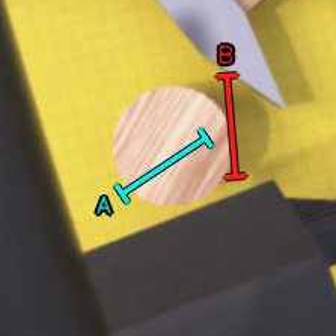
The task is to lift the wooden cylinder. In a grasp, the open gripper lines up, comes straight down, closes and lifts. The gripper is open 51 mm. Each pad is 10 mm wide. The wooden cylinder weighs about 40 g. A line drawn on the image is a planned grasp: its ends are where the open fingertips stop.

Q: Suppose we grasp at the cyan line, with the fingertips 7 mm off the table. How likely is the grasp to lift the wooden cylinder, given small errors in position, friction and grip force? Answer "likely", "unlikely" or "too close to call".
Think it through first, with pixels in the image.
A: Open fingertips: (122, 193) and (205, 138)
Way in: a finger hits the wooden cylinder at (202, 133).
Answer: unlikely
